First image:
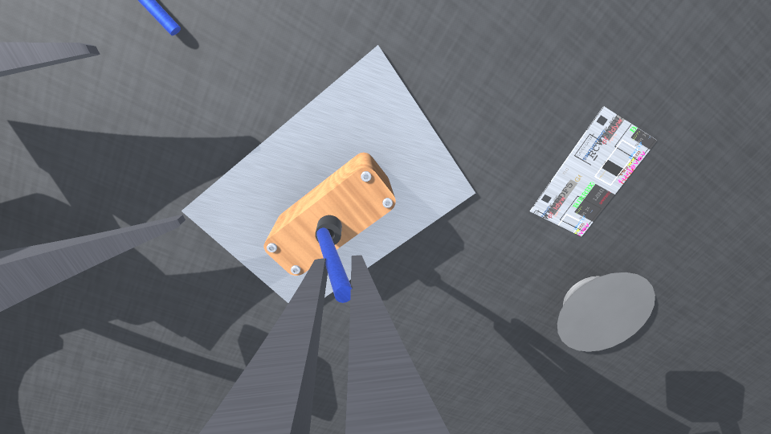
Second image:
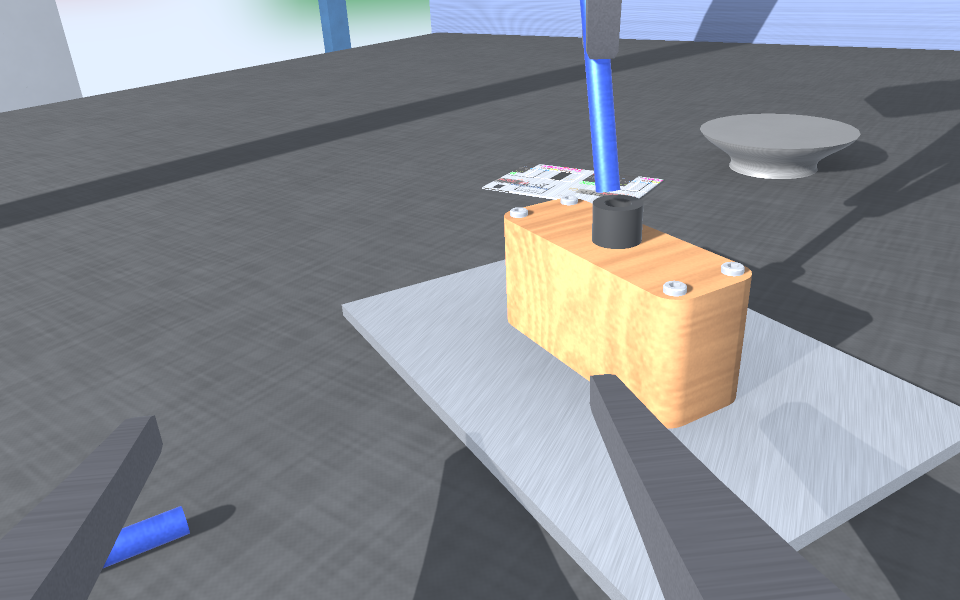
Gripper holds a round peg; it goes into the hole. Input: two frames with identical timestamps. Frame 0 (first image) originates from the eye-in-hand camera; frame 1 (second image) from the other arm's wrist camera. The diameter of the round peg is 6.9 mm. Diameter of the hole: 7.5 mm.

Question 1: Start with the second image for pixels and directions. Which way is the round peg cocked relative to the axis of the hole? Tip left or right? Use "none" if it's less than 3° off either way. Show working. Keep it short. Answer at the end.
Tip at (608, 190)
30 mm back along its center line: (599, 81)
If it were straight, that would be at (611, 81)
The difference has a component of 12.5 px left
At about 3.75 px/mm, that's 12.5 / 3.75 = 3.3 mm
Its rear end leans asin(3.3 / 30) = 6° that way, so its tip points right
Answer: Right
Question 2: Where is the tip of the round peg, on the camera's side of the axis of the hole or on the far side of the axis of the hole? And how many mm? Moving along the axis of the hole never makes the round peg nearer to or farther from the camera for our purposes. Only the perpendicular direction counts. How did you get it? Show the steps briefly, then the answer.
The second image: tip at (608, 190), hole at (618, 202)
The first image: tip at (323, 233), hole at (328, 235)
Let g be the gap along the axis, d the offset away from the second image's camera, and s the offset to the right in the second image
s ≈ -3.0 mm
In the second image it looks 3.4 mm out along the axis: 0.95 g + 0.32 d = 3.4
In the first image it looks -2.9 mm across the axis (right is positive): 0.99 d + 0.16 s = -2.9
Solving: g = 4.4 mm, d = -2.4 mm
Answer: Camera's side, 2.4 mm
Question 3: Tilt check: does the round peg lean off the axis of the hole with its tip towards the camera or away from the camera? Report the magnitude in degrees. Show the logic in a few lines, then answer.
If it were straight, the round peg would be seen about 72° from end-on
It's seen about 84° from end-on
Its rear end leans 84 - 72 = 12° away from the camera, so its tip points towards the camera
Answer: Towards, 12°
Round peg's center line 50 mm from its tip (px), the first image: (337, 276)
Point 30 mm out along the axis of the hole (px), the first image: (323, 263)
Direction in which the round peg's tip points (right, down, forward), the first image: [-0.30, -0.29, 0.91]
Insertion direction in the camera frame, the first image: [-0.09, -0.40, 0.91]
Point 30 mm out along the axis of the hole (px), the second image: (622, 96)
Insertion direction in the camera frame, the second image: [0.05, 0.89, 0.44]
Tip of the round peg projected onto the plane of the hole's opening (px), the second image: (607, 205)
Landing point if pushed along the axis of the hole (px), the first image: (323, 230)
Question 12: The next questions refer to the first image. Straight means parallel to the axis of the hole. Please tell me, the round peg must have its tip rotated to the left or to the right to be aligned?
To the right.
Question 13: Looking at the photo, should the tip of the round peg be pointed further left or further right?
It should be pointed further right.
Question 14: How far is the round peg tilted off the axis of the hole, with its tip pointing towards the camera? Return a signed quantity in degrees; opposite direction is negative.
-9
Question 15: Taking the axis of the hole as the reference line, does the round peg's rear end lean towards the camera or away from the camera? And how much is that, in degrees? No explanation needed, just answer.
Towards, 9°
